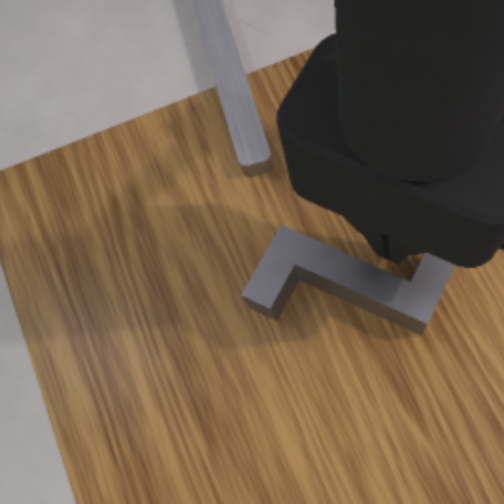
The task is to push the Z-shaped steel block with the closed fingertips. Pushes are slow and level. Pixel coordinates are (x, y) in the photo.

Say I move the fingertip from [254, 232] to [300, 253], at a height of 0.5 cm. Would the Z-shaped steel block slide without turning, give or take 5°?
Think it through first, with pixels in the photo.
In the photo, it goes mostly right.
The center of mass is at [352, 281].
The push's line passes through the center of mass.
Pushing right, through the center of mass, slides it with almost no turn.
Answer: Yes.
